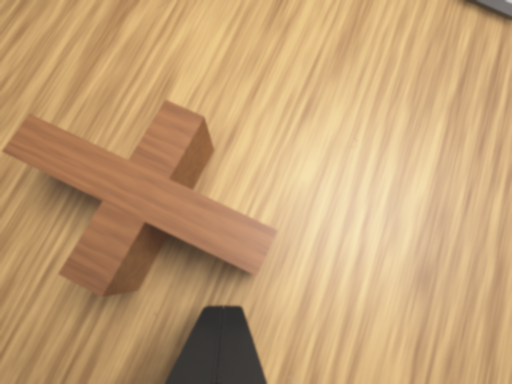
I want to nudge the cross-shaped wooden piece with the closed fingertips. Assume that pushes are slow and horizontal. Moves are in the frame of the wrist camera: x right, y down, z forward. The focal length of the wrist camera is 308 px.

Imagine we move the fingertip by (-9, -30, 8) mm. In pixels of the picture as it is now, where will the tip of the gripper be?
(204, 226)

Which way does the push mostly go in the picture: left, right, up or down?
up

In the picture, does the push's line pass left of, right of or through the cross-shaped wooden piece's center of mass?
Right of it

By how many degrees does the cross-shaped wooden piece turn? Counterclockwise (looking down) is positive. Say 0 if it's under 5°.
13

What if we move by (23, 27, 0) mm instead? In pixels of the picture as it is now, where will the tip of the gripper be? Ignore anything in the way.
(285, 381)
